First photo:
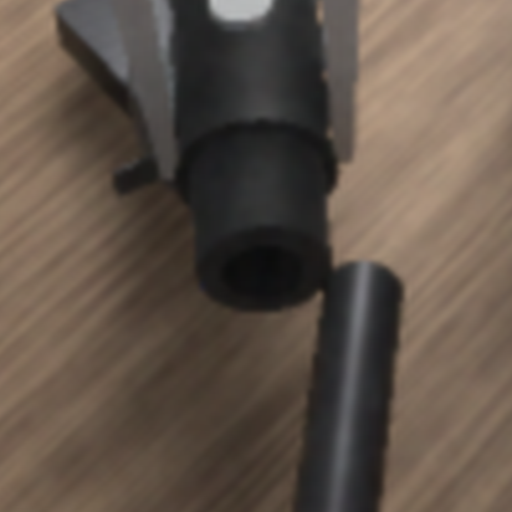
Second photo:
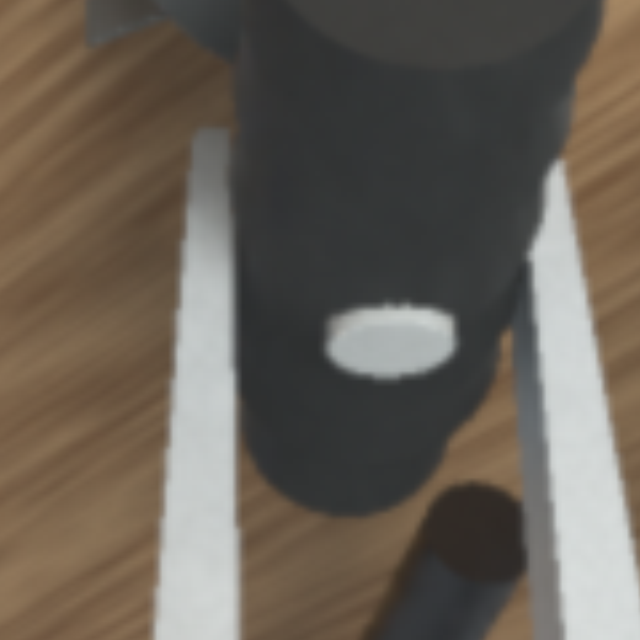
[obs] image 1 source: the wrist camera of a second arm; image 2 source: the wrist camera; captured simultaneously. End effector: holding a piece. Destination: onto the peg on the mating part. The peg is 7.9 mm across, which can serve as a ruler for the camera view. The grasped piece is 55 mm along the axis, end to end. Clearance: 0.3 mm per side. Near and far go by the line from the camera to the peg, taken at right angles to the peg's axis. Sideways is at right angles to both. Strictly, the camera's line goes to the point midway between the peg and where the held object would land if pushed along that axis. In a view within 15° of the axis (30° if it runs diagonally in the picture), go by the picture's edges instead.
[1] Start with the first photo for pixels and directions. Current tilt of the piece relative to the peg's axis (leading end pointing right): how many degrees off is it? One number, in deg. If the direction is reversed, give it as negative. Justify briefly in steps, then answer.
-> Leading end at (264, 272)
30 mm back along its center line: (248, 60)
If it were straight, that would be at (296, 86)
The difference has a component of 50.0 px left
At about 9.18 px/mm, that's 50.0 / 9.18 = 5.4 mm
Its rear end leans asin(5.4 / 30) = 10° that way, so its leading end points right
=> 10

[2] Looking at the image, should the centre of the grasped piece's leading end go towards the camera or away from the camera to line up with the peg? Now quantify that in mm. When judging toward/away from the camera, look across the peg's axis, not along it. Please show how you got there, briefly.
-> The first photo: leading end at (264, 272), peg at (363, 289)
The second photo: leading end at (345, 421), peg at (481, 532)
Let g be the gap along the axis, d the offset away from the first photo's camera, and s the offset to the right in the first photo
s ≈ -9.9 mm
In the first photo it looks 0.5 mm out along the axis: 0.7 g - 0.72 d - 0.02 s = 0.5
In the second photo it looks 1.8 mm out along the axis: 0.55 g + 0.64 d + 0.54 s = 1.8
Solving: g = 6.3 mm, d = 5.7 mm
=> 5.7 mm towards

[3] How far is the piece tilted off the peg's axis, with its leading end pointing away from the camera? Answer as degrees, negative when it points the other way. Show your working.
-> Leading end at (264, 272)
30 mm back along its center line: (248, 60)
If it were straight, that would be at (296, 86)
The difference has a component of 22.1 px towards the camera
At about 7.08 px/mm, that's 22.1 / 7.08 = 3.1 mm
Its rear end leans asin(3.1 / 30) = 6° that way, so its leading end points away from the camera
=> 6
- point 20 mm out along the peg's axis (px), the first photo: (379, 156)
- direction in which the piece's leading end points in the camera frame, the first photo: [0.13, 0.78, -0.62]
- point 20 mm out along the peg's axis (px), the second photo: (571, 374)
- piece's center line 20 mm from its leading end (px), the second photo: (369, 282)
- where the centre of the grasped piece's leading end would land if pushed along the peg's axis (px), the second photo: (324, 469)
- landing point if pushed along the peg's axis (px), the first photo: (257, 316)
